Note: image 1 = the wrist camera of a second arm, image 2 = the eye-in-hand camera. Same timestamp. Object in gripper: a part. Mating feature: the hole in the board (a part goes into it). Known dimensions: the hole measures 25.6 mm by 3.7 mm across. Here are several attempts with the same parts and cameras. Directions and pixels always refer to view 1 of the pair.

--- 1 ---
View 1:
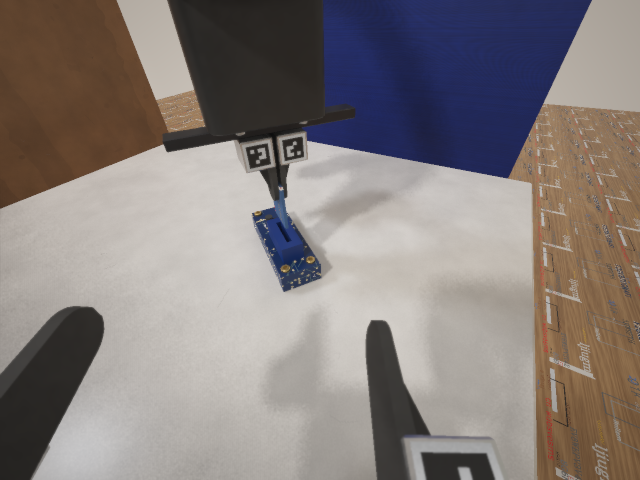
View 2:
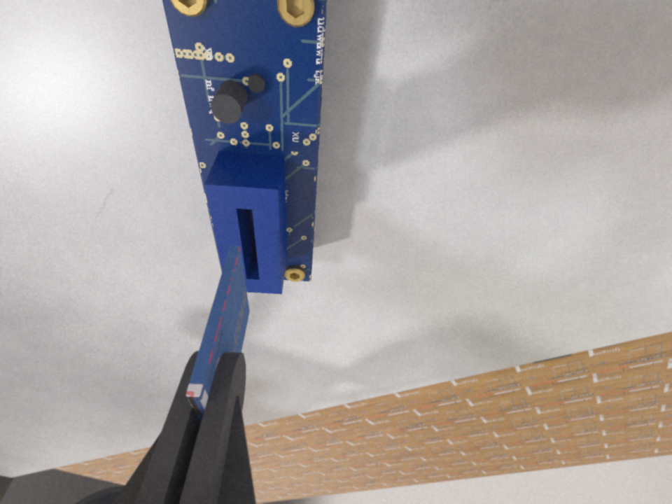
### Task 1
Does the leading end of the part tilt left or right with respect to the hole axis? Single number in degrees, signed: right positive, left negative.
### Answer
0
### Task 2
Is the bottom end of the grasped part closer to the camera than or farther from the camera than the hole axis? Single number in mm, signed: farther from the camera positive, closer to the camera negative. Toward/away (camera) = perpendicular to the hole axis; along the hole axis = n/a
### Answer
0.0
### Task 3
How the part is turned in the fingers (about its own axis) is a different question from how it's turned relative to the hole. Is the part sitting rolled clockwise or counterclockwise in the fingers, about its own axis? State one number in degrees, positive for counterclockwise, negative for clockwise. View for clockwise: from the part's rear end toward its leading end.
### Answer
0
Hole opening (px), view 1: (283, 231)
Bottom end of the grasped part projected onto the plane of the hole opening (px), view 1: (283, 231)
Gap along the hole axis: 11.0 mm

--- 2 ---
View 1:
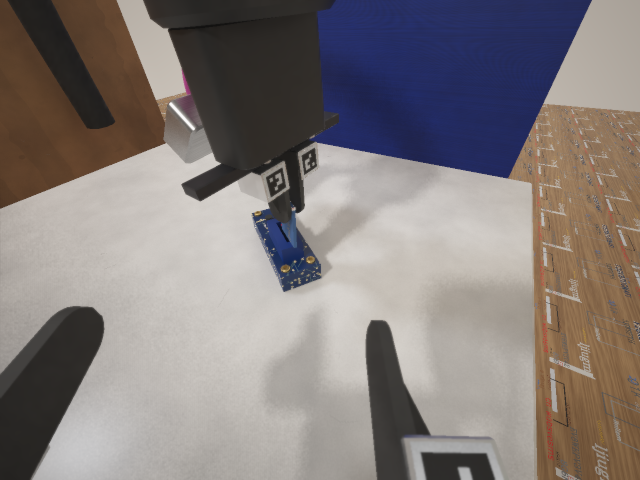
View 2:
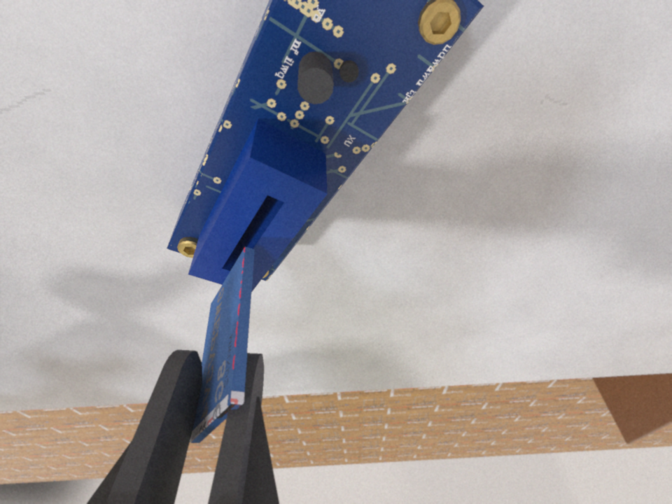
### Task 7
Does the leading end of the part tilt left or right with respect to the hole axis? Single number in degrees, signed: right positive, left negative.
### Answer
-3
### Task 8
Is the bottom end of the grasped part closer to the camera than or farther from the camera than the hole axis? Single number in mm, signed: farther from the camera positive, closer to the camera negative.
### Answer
-11.4
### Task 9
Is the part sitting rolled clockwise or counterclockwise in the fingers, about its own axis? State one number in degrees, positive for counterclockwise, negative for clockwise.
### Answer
-26
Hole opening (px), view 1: (283, 231)
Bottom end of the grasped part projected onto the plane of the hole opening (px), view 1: (289, 240)
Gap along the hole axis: 2.7 mm

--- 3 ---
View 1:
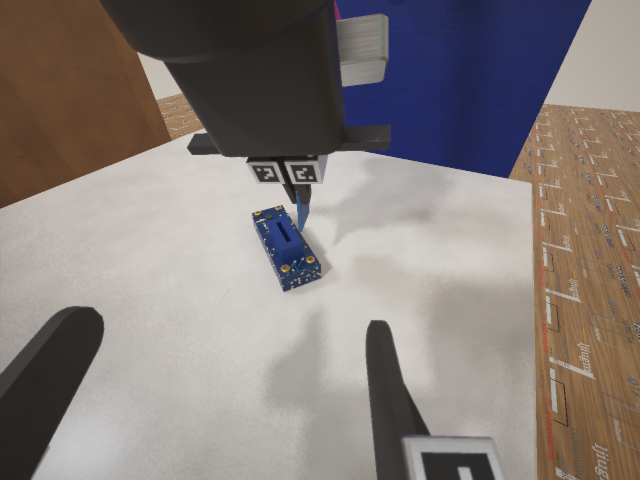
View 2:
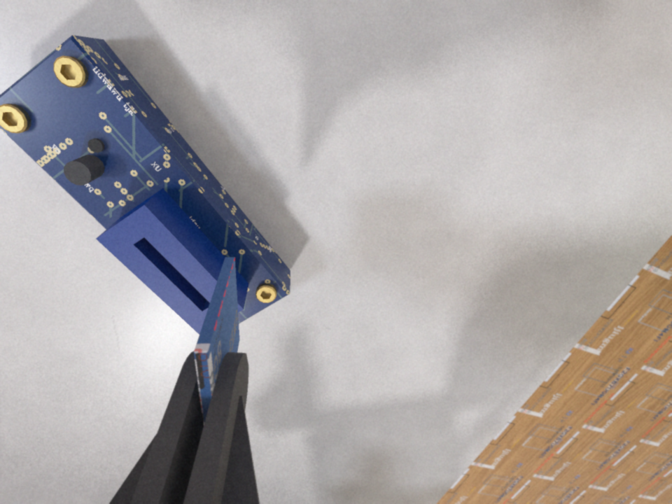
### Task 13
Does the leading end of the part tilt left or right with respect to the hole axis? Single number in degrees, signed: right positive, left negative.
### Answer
-1
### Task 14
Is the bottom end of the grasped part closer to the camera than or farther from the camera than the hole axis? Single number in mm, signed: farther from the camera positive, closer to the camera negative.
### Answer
-5.5
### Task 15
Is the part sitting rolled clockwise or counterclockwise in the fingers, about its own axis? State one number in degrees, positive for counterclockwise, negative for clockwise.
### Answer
1
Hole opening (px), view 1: (283, 231)
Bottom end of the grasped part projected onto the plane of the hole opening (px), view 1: (305, 233)
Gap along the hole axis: 11.1 mm

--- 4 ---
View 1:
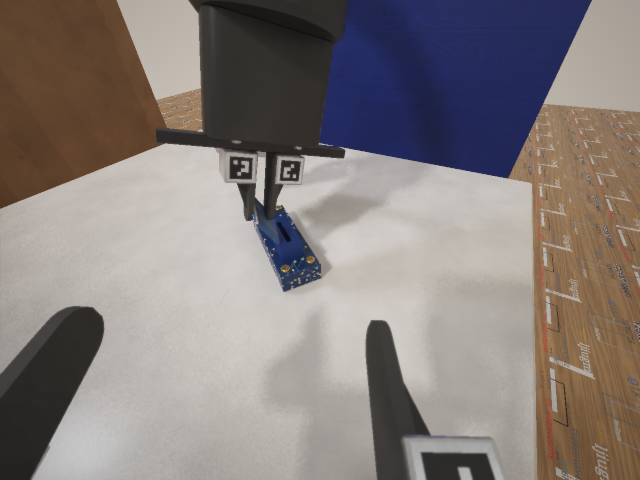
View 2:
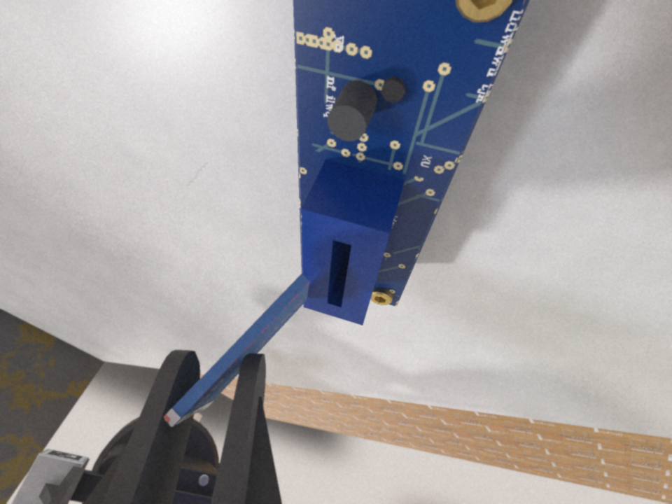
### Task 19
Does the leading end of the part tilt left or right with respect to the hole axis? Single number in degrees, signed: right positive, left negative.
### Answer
21
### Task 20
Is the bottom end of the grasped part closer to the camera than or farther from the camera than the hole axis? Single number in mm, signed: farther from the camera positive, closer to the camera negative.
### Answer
-2.6
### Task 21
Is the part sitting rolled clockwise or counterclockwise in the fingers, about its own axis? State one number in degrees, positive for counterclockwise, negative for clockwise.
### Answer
-2
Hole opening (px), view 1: (283, 231)
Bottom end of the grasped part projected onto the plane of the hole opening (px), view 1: (276, 234)
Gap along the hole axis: 4.0 mm

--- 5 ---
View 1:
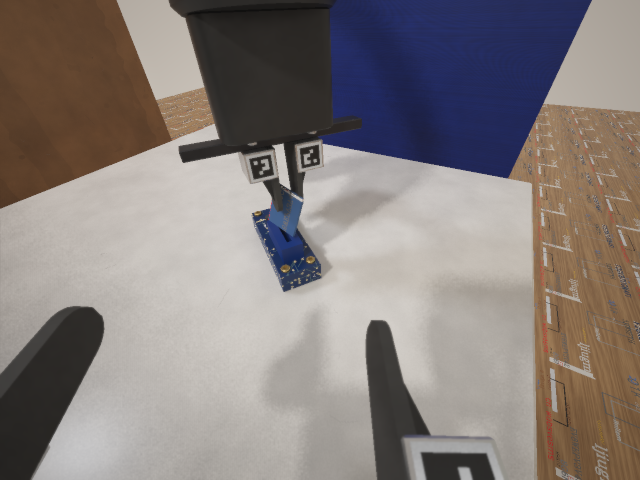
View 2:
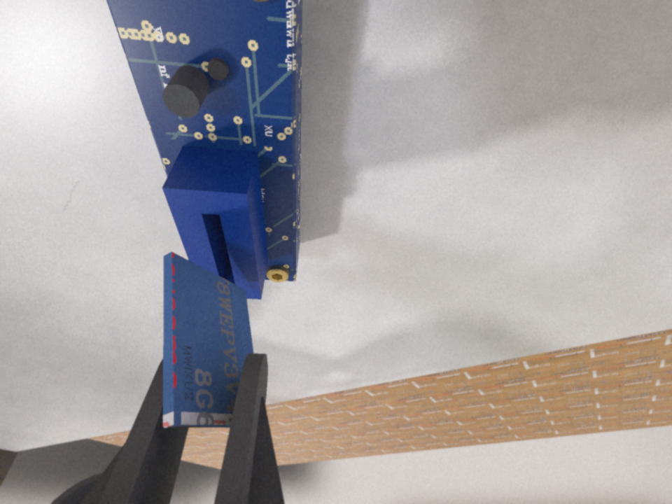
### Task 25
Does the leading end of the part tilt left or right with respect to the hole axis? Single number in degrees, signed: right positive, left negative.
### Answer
-16
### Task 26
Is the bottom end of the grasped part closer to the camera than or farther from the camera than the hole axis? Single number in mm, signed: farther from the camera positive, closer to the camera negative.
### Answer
-1.6
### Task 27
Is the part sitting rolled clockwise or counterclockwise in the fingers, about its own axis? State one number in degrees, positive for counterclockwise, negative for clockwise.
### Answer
29
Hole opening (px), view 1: (283, 231)
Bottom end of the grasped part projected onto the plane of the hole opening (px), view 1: (282, 233)
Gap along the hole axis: 5.0 mm

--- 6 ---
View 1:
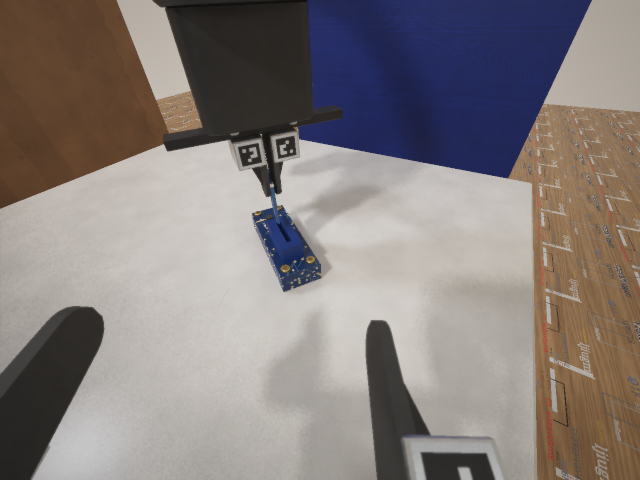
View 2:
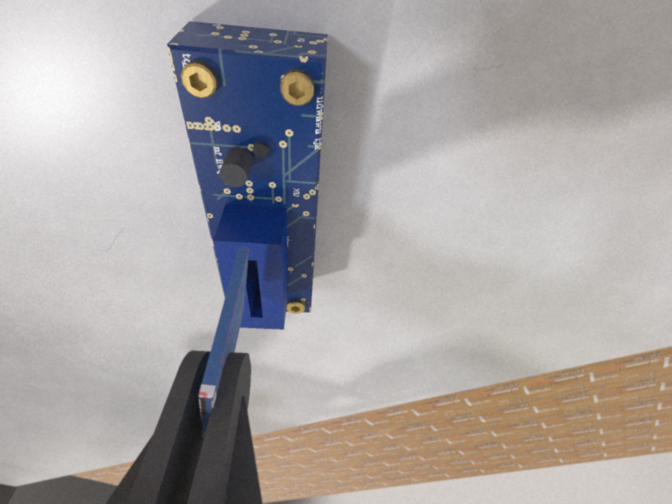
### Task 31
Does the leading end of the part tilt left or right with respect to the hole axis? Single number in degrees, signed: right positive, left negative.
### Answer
0
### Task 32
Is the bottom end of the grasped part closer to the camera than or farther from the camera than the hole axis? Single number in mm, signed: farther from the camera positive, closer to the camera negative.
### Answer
12.8
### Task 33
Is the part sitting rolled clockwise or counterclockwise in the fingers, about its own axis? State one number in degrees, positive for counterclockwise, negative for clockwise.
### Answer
-8
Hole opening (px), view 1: (283, 231)
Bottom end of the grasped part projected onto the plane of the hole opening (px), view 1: (277, 222)
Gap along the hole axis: 7.2 mm
